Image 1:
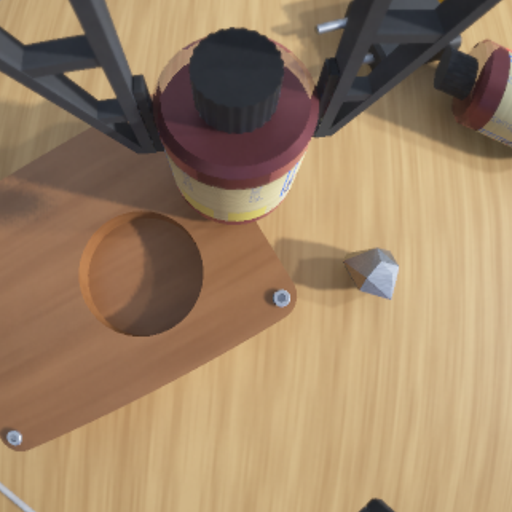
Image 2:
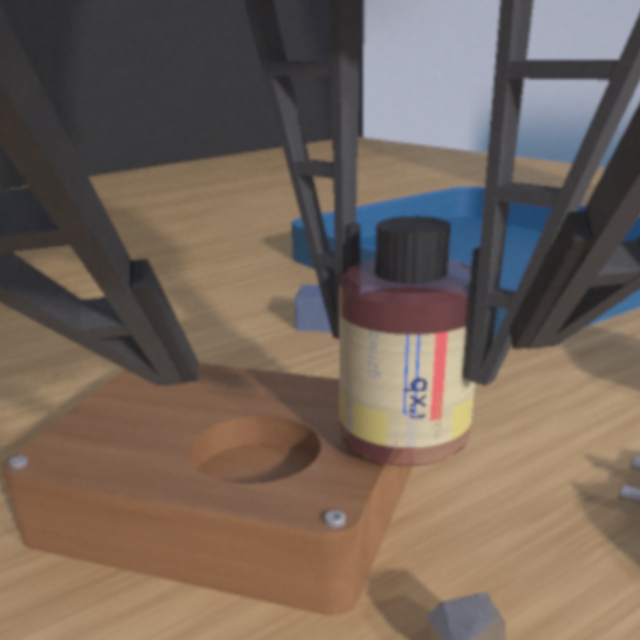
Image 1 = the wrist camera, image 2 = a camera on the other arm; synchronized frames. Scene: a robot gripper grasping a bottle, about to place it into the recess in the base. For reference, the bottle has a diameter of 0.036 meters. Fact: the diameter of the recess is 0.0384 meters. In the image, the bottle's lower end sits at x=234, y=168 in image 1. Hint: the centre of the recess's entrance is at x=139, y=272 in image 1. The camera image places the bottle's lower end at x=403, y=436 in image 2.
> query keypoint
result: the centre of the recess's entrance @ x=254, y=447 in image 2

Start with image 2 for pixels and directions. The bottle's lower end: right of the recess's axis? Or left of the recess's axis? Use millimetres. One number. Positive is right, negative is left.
42.5
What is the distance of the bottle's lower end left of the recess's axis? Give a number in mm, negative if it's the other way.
-42.5
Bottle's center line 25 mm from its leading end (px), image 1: x=235, y=136
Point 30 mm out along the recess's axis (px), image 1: x=116, y=259
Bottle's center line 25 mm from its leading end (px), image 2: x=407, y=355
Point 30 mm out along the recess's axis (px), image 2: x=247, y=350
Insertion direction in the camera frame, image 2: [0.04, 0.86, 0.50]
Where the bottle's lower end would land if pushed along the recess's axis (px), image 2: x=403, y=444
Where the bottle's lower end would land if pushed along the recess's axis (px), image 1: x=233, y=171
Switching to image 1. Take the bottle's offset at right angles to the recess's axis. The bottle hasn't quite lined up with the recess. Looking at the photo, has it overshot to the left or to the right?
It has overshot to the right.
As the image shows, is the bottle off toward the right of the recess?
Yes
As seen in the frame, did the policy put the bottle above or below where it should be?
Above
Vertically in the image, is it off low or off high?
High
